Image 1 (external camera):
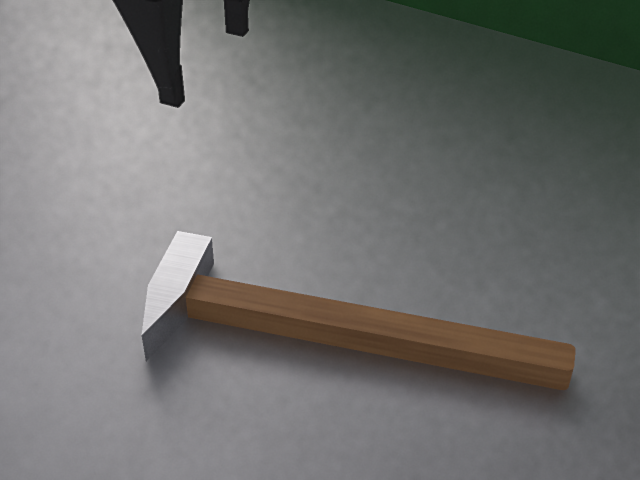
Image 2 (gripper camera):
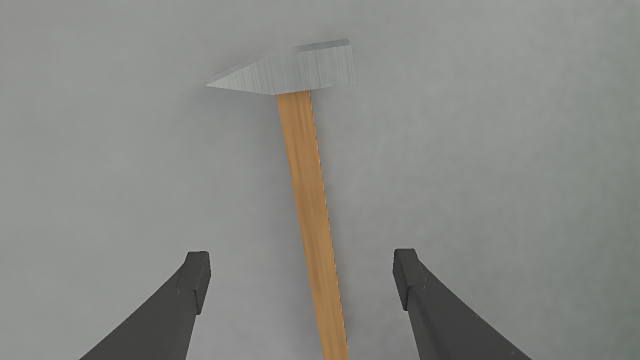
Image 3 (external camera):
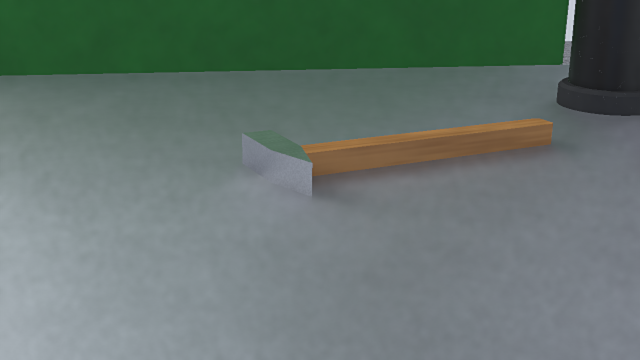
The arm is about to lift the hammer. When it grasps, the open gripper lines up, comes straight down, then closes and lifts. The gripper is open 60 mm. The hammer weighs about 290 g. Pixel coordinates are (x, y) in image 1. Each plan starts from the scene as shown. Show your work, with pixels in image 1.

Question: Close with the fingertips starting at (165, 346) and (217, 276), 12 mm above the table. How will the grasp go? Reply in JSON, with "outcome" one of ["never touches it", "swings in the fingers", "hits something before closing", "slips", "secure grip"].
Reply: Way in: clear.
The fingers overlap it by 4 mm from their tips.
Width at the pads: 20 mm
Once gripped, the pads press on it about 5° from head-on.
Weight: about 290 g
Center of mass: (204, 291), 2 mm horizontally from the middle of where it's gripped
The pads can hold that.
Answer: {"outcome": "secure grip"}

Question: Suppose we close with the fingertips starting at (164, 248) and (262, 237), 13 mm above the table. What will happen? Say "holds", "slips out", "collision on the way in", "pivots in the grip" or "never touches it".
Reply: Way in: clear.
The fingers overlap it by 9 mm from their tips.
They meet a corner or a slope.
That's too steep for friction to hold.
Answer: slips out

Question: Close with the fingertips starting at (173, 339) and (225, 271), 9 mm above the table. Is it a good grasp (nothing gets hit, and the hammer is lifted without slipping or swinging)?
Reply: Way in: clear.
The fingers overlap it by 7 mm from their tips.
Width at the pads: 20 mm
Once gripped, the pads press on it about 10° from head-on.
Weight: about 290 g
Center of mass: (204, 291), 3 mm horizontally from the middle of where it's gripped
The pads can hold that.
Answer: Yes.

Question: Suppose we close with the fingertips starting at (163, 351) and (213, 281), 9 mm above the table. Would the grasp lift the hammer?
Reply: Way in: clear.
The fingers overlap it by 8 mm from their tips.
Width at the pads: 19 mm
Once gripped, the pads press on it head-on.
Weight: about 290 g
Center of mass: (204, 291), 2 mm horizontally from the middle of where it's gripped
The pads can hold that.
Answer: Yes.

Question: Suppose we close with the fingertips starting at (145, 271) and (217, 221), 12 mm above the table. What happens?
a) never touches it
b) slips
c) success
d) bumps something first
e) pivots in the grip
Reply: Way in: clear.
The fingers overlap it by 10 mm from their tips.
They meet a corner or a slope.
That's too steep for friction to hold.
Answer: b

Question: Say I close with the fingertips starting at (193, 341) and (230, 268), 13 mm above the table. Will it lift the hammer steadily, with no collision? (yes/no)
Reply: Way in: clear.
The fingers overlap it by 4 mm from their tips.
Width at the pads: 19 mm
Once gripped, the pads press on it head-on.
Weight: about 290 g
Center of mass: (204, 291), 9 mm horizontally from the middle of where it's gripped
The pads can hold that.
Answer: yes

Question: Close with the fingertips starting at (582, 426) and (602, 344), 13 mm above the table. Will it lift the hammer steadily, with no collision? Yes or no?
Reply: Way in: clear.
Between the pads: nothing. They close 8 mm to the side of it.
Answer: No

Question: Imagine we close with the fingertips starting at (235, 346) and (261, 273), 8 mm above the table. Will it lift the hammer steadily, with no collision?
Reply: Way in: clear.
The fingers overlap it by 9 mm from their tips.
Width at the pads: 19 mm
Once gripped, the pads press on it head-on.
Weight: about 290 g
Center of mass: (204, 291), 28 mm horizontally from the middle of where it's gripped
The pads can hold that.
Answer: Yes.
